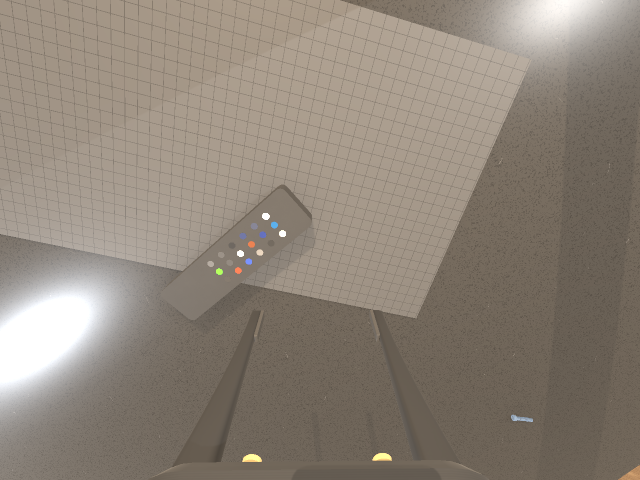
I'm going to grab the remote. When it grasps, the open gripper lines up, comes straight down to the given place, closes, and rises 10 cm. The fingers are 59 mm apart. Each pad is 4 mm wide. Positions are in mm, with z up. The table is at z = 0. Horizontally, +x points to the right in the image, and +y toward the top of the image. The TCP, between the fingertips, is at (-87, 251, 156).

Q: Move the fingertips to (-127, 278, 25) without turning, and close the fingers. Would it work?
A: No.
